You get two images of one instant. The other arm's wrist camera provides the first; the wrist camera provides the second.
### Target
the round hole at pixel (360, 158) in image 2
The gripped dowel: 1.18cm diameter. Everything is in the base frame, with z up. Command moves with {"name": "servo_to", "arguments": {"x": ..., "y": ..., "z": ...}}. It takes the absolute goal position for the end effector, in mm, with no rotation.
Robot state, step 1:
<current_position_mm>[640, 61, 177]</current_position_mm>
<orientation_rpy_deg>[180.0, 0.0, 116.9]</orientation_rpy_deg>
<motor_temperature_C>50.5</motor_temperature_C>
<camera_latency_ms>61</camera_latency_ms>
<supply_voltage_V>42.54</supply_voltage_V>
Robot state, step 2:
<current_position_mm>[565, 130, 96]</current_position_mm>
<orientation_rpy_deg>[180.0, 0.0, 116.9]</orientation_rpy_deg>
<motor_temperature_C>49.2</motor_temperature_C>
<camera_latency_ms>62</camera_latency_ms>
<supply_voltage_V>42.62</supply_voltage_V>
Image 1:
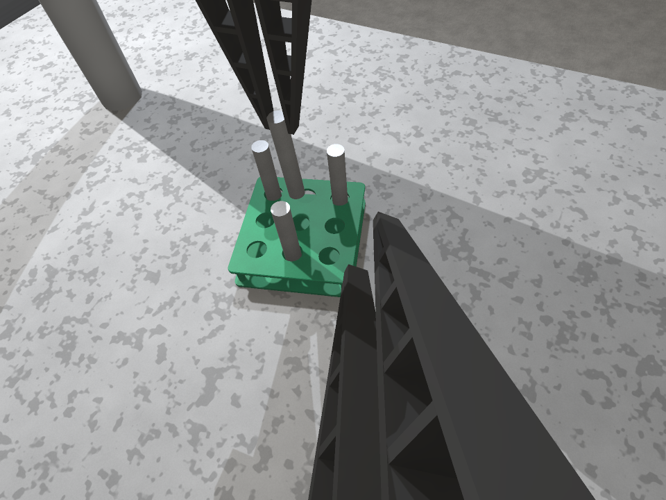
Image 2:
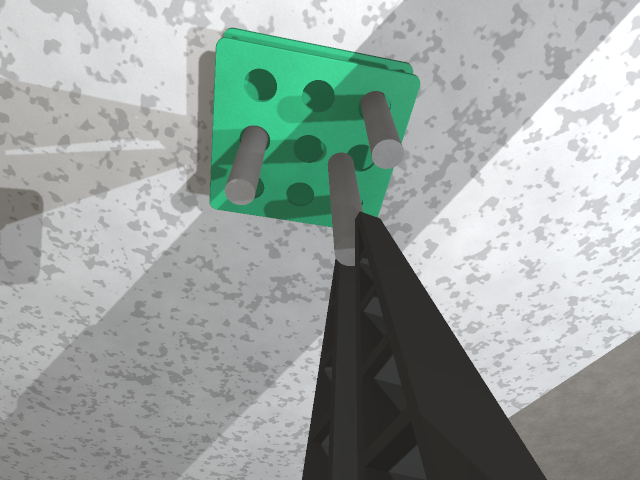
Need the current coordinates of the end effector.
[565, 130, 96]
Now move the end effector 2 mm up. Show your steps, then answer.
Now at [565, 130, 96]
Move by [0, 0, 2]
x: 565 + 0 = 565
y: 130 + 0 = 130
z: 96 + 2 = 98
So: {"name": "servo_to", "arguments": {"x": 565, "y": 130, "z": 98}}
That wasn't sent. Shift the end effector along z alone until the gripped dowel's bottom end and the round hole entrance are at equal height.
{"name": "servo_to", "arguments": {"x": 565, "y": 130, "z": 80}}
